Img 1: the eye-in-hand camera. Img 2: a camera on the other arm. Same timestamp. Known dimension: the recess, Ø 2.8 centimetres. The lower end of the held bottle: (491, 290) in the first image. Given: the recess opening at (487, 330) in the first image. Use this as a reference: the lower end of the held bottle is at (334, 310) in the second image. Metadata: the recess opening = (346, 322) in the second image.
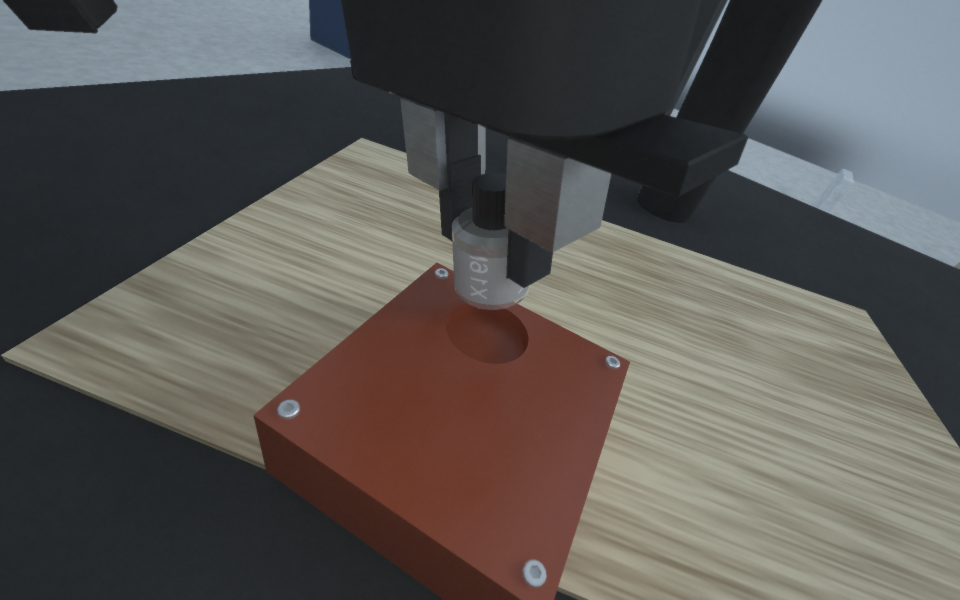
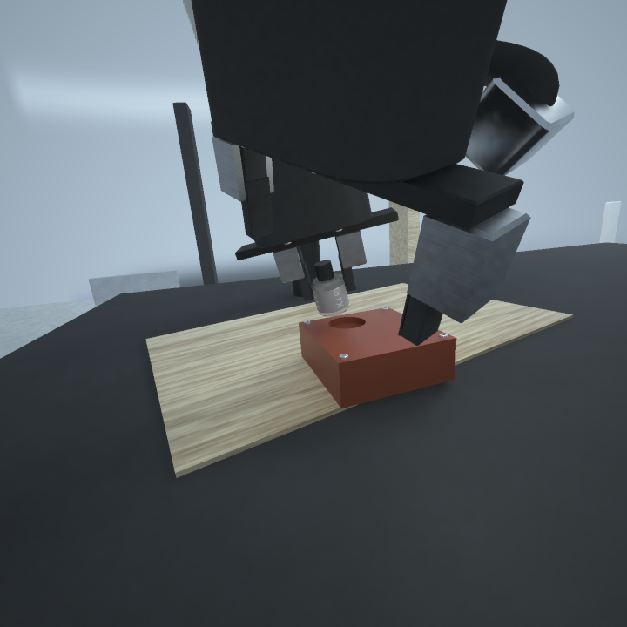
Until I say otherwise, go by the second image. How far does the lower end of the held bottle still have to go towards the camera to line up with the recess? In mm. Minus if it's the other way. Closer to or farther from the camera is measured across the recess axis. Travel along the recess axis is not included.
7

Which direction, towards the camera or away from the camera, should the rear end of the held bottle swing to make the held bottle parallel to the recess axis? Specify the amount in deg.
Away, 8.1°

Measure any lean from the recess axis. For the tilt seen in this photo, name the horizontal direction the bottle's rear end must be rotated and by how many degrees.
Right, 9.7°

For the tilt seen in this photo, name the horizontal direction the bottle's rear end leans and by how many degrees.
Left, 9.7°

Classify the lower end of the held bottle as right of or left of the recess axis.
Left
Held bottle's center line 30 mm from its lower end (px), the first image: (493, 209)
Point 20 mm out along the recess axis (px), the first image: (502, 284)
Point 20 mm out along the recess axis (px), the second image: (345, 296)
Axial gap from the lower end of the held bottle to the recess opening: 8 mm
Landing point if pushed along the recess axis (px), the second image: (335, 320)
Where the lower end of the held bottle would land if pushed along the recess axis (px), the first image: (486, 307)
